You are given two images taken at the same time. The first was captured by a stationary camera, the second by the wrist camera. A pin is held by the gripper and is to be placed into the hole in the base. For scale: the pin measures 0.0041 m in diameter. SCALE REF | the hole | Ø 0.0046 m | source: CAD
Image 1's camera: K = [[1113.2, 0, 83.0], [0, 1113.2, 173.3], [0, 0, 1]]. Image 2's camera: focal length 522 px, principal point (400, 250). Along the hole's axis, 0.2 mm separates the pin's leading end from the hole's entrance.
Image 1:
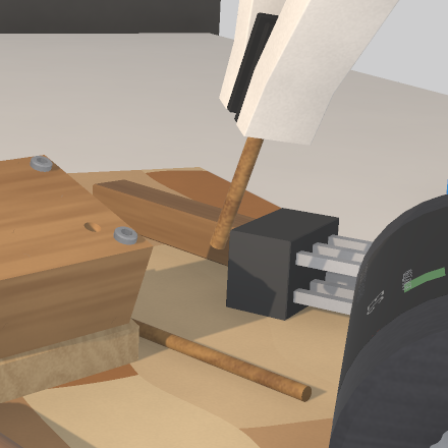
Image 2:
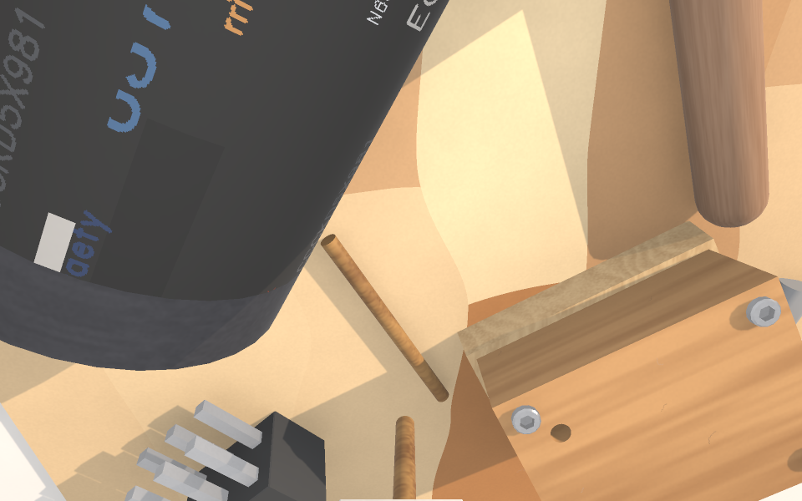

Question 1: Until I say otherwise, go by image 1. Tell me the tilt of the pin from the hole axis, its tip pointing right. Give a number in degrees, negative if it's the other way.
0
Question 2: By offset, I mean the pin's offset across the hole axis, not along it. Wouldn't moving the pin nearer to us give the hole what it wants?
Yes
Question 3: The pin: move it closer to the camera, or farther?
Closer
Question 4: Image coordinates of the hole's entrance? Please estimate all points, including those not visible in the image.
(92, 227)
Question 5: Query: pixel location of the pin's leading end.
(217, 245)
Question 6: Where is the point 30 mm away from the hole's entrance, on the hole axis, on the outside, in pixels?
(121, 126)
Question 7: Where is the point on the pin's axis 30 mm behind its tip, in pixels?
(252, 148)
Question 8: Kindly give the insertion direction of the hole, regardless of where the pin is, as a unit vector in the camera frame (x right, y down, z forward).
[-0.24, 0.86, 0.45]
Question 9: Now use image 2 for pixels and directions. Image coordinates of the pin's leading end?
(405, 424)
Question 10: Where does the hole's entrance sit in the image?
(560, 433)
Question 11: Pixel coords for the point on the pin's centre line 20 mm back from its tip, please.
(404, 483)
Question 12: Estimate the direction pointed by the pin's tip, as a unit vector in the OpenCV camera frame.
[0.01, -0.22, 0.98]
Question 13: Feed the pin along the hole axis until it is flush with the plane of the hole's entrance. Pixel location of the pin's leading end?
(405, 423)
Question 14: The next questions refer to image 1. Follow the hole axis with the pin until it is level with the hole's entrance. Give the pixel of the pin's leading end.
(217, 245)
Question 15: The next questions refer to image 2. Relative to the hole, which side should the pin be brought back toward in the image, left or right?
Right
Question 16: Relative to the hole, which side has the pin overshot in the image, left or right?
Left
